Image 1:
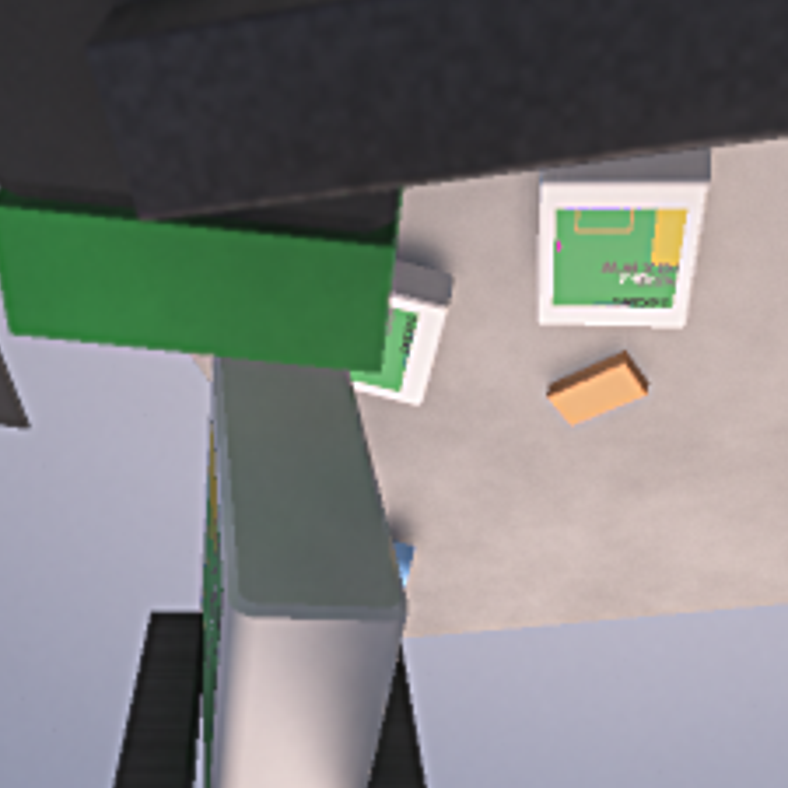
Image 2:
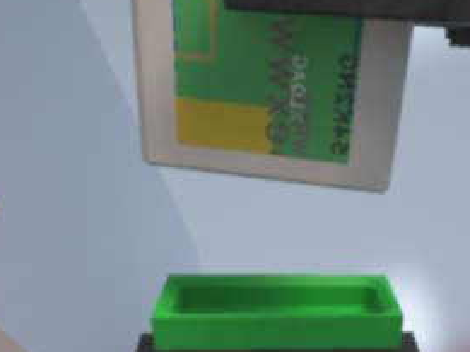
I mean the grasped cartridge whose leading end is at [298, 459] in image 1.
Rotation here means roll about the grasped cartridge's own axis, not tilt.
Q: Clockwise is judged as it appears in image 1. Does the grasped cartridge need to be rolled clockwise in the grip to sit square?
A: yes
